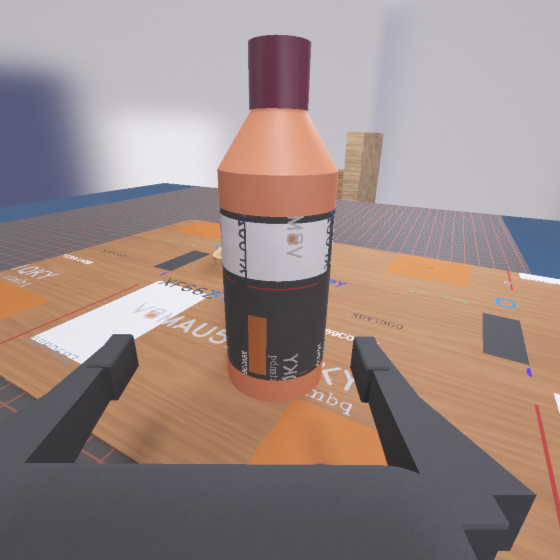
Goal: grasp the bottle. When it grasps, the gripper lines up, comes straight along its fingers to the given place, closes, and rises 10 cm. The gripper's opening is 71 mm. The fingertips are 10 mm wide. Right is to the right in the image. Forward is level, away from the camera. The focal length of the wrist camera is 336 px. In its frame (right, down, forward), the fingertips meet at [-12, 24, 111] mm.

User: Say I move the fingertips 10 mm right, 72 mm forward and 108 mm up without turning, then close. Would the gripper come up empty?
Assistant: Yes.
